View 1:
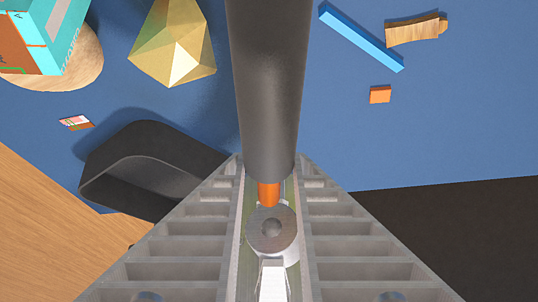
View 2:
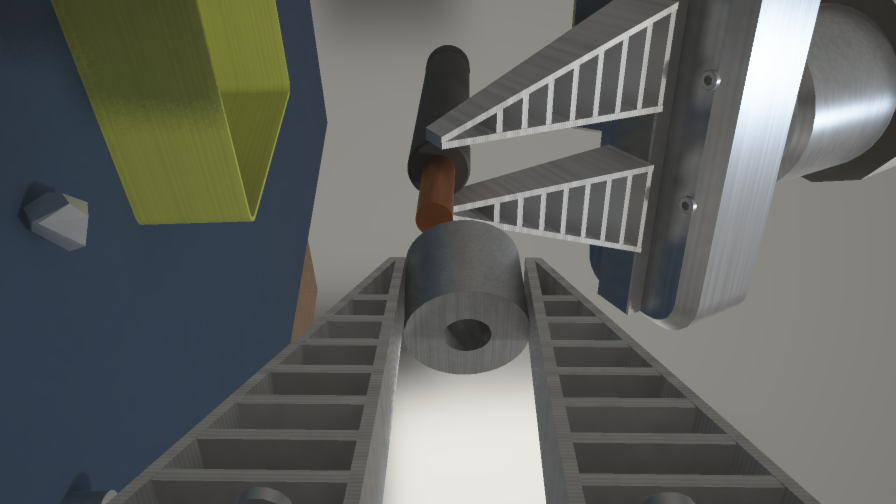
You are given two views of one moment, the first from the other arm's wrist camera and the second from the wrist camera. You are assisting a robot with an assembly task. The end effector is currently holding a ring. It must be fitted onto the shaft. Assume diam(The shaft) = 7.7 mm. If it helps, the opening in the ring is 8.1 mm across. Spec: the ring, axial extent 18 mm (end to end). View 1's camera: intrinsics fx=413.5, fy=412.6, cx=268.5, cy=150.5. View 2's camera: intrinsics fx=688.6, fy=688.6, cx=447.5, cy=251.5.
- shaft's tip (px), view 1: (268, 196)
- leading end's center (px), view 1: (271, 227)
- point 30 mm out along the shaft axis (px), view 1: (268, 225)
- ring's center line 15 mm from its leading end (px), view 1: (279, 240)
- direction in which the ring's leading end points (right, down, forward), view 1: [-0.22, -0.52, -0.82]
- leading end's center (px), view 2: (462, 262)
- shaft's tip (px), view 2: (434, 219)
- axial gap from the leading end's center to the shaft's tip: 15.7 mm
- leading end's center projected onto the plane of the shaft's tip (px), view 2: (462, 224)
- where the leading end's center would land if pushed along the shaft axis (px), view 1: (271, 212)
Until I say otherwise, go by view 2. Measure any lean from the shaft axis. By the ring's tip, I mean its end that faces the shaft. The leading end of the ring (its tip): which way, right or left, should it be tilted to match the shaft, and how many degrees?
Right, 4°
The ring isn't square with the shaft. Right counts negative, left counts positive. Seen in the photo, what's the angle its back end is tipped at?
-4°
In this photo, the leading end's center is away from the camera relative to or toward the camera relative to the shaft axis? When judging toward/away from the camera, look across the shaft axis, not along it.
away
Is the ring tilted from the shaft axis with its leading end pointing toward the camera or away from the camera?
toward
